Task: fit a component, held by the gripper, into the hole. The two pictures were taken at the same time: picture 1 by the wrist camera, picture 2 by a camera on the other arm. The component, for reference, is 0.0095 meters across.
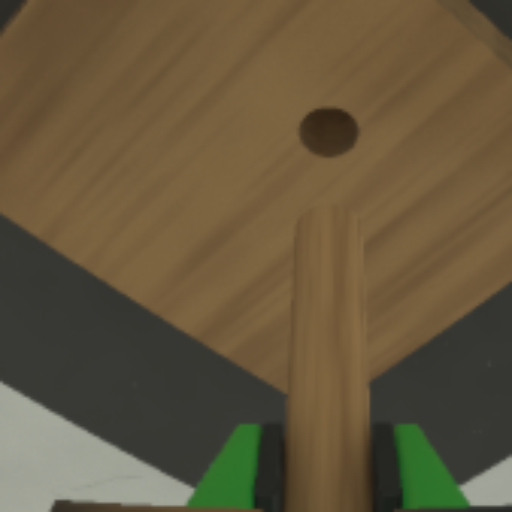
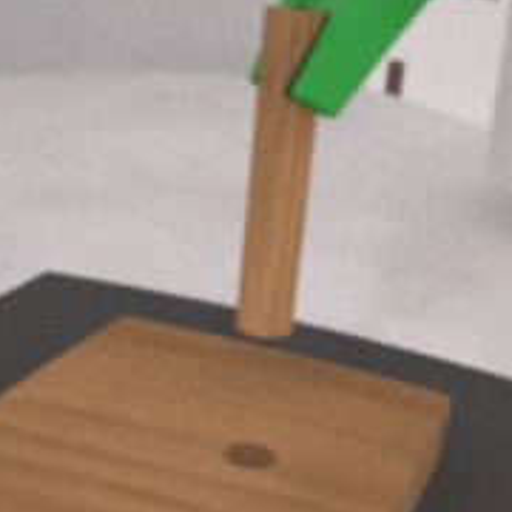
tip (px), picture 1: (328, 230)
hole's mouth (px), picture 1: (328, 132)
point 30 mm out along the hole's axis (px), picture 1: (328, 253)
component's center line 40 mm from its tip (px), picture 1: (327, 460)
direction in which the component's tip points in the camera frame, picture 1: [0.00, -0.57, 0.82]
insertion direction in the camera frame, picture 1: [0.00, -0.57, 0.82]
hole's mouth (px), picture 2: (249, 455)
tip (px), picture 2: (264, 327)
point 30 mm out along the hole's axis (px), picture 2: (267, 300)
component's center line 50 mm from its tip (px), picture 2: (294, 31)
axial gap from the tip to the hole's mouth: 25.1 mm
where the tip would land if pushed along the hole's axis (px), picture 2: (249, 455)
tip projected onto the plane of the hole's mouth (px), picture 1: (328, 132)
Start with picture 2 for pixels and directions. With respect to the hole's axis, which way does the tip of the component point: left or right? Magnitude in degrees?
0°
